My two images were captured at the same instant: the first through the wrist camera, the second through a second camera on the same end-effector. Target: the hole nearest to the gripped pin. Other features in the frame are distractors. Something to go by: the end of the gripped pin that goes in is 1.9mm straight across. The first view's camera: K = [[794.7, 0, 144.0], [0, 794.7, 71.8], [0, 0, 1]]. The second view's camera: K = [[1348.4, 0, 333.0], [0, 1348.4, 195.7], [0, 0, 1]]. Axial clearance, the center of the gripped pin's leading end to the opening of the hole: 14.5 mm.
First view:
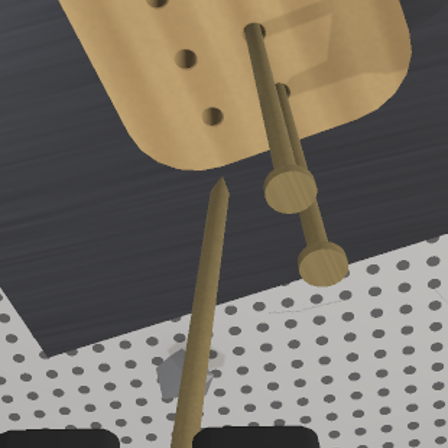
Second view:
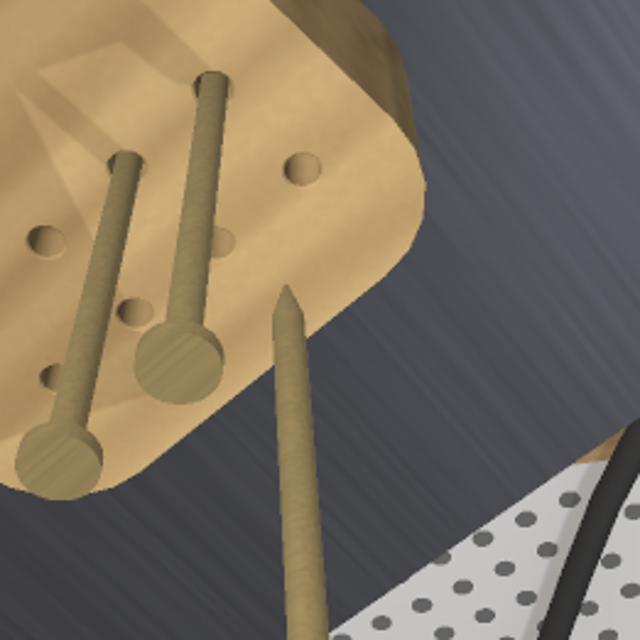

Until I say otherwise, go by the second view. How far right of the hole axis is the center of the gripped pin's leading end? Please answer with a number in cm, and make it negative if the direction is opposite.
-0.1
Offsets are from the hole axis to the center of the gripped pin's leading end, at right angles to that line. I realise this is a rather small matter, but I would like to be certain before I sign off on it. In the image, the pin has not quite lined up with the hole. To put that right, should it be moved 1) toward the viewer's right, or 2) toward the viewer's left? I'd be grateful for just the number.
1
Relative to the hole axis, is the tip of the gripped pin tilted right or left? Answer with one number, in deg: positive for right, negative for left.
-3
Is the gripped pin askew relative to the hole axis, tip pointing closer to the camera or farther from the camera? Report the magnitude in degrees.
closer, 8 deg
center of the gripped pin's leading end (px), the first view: (221, 178)
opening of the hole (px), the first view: (211, 117)
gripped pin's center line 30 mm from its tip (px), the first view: (189, 410)
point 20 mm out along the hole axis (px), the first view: (222, 218)
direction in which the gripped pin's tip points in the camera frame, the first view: [0.16, -0.45, 0.88]
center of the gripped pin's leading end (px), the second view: (286, 285)
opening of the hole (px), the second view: (302, 171)
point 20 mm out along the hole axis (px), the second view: (304, 337)
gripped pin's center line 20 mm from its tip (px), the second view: (303, 554)
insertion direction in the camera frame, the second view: [-0.02, -0.49, 0.87]
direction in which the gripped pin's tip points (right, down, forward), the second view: [-0.07, -0.60, 0.80]
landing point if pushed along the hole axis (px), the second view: (287, 172)
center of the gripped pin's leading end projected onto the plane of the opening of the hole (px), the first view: (214, 110)
